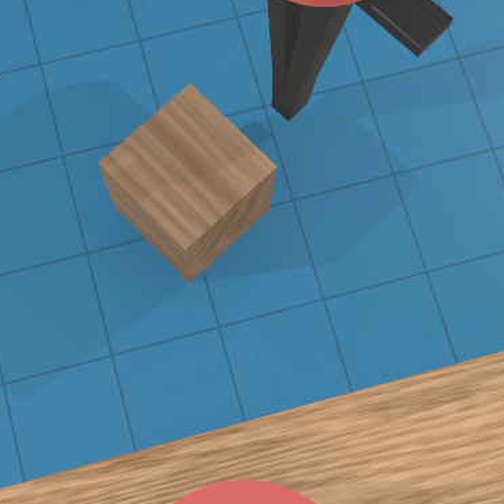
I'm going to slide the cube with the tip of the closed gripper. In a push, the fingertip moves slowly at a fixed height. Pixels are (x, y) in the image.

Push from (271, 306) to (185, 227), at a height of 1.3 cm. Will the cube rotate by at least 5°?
Yes
